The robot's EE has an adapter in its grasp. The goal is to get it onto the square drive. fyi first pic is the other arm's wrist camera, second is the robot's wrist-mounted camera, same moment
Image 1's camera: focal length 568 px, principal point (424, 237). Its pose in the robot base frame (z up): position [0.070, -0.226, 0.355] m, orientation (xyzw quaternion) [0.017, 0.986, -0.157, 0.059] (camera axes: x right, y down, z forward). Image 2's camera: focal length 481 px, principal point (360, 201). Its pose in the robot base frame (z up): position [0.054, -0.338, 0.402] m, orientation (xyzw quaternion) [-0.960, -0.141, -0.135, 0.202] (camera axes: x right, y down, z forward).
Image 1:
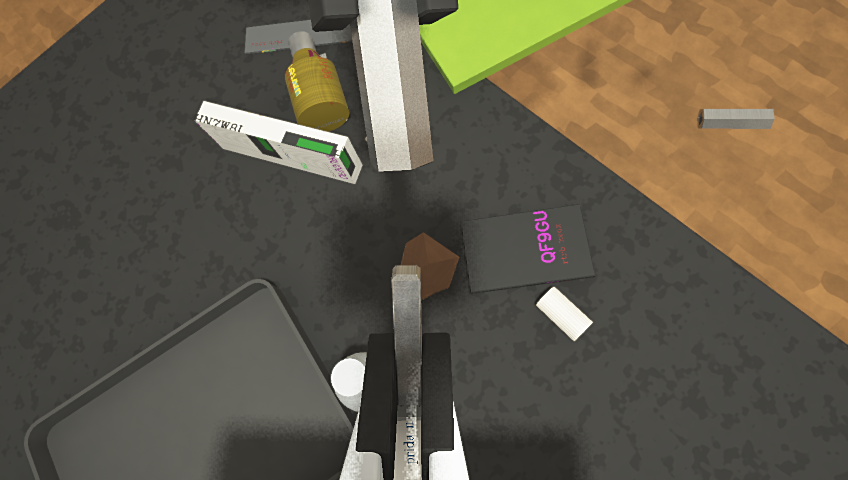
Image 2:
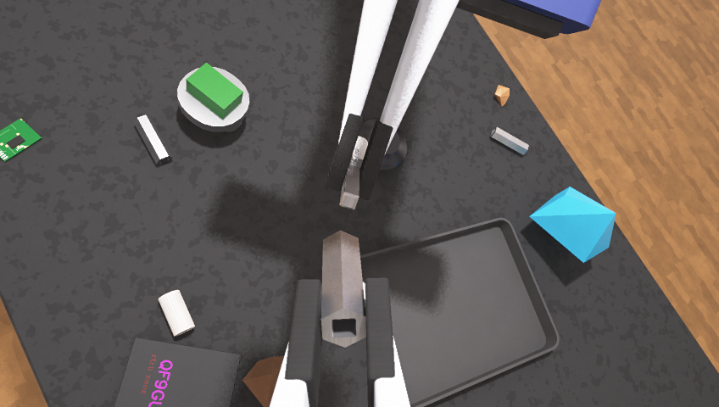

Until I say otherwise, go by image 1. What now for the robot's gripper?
Swing the adapter's tail end 5 degrees right and 3 degrees towards the camera, pivoting on its leading end. Roll it 19 degrees clockwise, as seen from its tail end. Shift the adapter 8.6 mm towards the camera. Then push it straight on.
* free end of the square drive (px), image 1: (406, 269)
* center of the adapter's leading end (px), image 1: (401, 164)
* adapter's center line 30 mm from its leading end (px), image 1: (383, 20)
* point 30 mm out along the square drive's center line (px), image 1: (401, 139)
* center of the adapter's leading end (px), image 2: (341, 247)
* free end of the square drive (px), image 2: (349, 201)
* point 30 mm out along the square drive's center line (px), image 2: (345, 236)
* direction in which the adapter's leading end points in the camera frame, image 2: [-0.06, -0.46, 0.89]
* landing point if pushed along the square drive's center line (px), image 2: (343, 221)
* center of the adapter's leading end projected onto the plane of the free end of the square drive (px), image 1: (405, 252)
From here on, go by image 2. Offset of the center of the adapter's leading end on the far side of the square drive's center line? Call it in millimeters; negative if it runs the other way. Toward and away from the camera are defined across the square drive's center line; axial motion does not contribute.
+8.5
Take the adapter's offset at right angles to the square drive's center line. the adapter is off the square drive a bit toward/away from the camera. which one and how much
away, 8.5 mm
